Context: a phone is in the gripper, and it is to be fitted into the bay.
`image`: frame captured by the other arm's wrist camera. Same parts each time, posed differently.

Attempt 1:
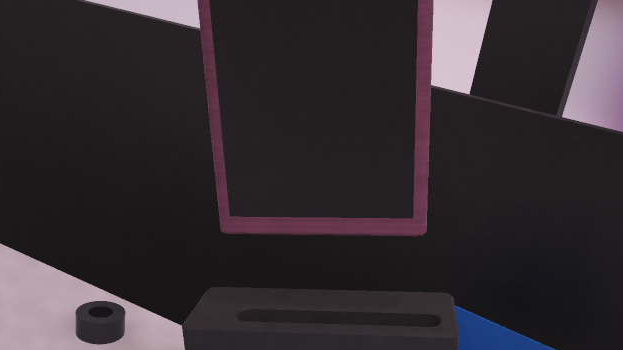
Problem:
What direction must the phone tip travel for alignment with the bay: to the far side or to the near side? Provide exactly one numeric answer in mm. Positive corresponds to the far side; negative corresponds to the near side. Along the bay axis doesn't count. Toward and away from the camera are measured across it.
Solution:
-4.3
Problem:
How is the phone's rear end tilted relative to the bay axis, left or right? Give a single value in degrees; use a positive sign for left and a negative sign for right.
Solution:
0
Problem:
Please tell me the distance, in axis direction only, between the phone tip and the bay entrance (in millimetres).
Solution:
23.2

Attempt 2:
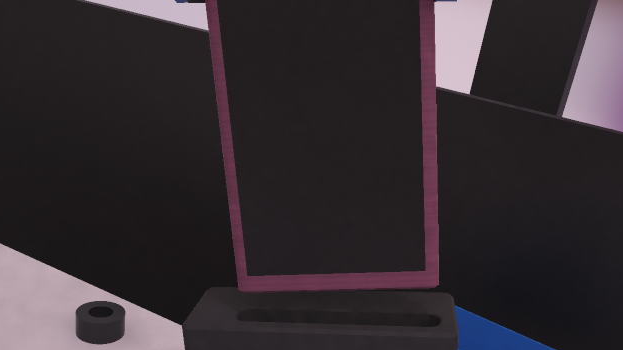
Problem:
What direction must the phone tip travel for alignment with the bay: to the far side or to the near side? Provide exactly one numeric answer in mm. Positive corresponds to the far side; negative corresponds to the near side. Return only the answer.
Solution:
-2.4
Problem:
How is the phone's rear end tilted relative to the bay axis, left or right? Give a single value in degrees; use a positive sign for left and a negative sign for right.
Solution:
3
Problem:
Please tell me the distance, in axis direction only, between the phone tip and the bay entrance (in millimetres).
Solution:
7.7

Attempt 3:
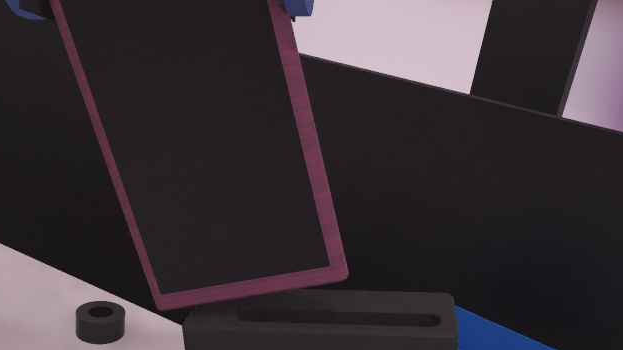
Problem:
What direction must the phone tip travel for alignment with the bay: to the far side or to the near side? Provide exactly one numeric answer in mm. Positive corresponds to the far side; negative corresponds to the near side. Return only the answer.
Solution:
-5.0
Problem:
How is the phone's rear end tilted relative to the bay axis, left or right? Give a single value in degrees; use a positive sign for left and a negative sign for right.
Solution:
11
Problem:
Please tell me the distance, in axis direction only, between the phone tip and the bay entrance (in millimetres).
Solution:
6.2

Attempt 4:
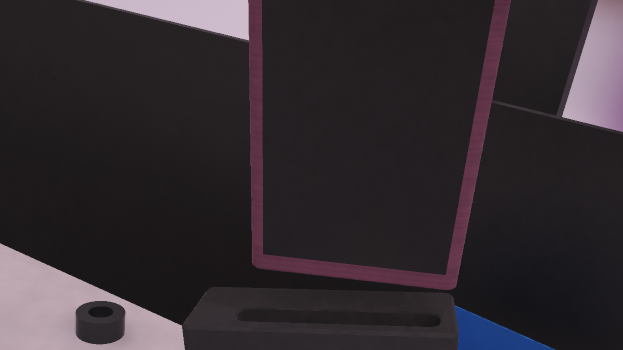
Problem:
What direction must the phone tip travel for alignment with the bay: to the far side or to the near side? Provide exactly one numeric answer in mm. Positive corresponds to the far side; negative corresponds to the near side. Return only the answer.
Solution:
-1.1
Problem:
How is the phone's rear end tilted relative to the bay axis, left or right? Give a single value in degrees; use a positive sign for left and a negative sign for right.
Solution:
-4
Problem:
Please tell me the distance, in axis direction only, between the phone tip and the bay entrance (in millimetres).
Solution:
12.2

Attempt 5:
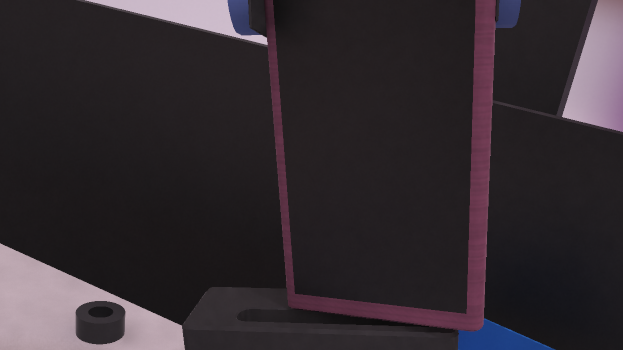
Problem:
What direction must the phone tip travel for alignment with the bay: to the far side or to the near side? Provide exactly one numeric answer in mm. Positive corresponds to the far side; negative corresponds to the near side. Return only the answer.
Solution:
1.9
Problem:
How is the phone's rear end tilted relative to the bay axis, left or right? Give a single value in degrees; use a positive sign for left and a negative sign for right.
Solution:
2
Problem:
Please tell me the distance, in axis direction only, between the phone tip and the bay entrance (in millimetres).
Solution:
1.2

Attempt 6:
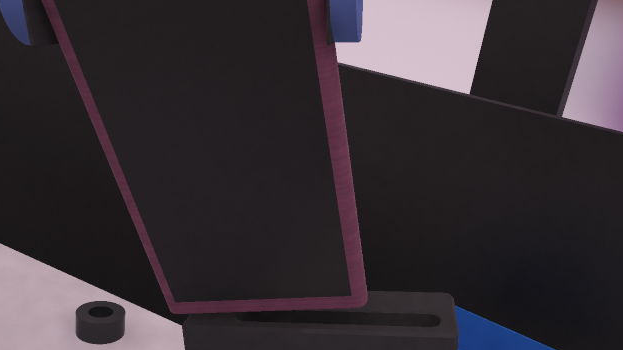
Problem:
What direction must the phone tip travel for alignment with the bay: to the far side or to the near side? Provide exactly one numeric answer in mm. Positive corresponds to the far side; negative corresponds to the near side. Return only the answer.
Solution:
-2.0
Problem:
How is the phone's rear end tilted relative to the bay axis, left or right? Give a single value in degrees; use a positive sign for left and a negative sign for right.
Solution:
7
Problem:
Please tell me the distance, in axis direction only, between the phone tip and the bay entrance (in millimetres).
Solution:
4.0

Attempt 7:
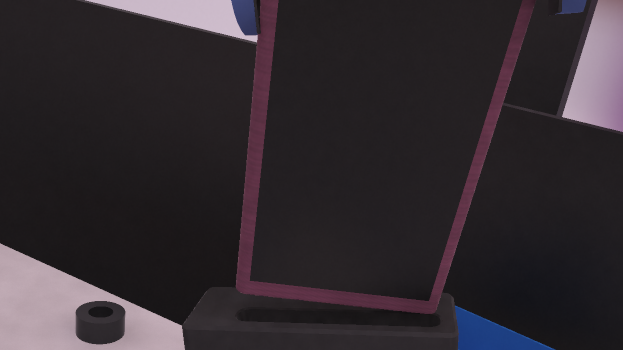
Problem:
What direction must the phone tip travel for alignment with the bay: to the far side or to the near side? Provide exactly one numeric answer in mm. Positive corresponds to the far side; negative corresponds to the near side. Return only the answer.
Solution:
-0.4
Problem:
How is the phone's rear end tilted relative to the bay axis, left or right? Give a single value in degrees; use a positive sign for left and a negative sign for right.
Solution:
-10
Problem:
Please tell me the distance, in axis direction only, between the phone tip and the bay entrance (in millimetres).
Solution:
5.5

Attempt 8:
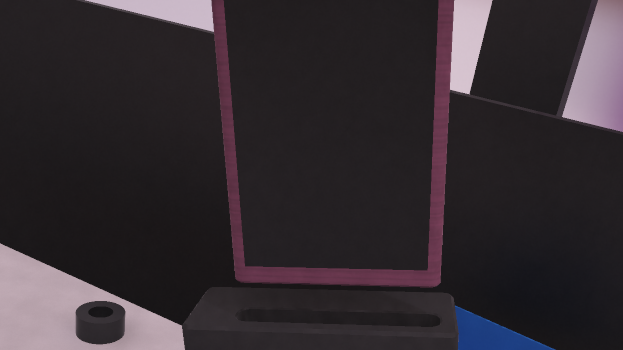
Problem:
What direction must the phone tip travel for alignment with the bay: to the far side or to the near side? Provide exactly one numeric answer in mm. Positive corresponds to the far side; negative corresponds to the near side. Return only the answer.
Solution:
0.0
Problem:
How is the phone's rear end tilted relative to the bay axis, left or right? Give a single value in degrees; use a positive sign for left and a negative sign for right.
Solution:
0
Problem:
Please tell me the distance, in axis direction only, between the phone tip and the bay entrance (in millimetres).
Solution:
10.7
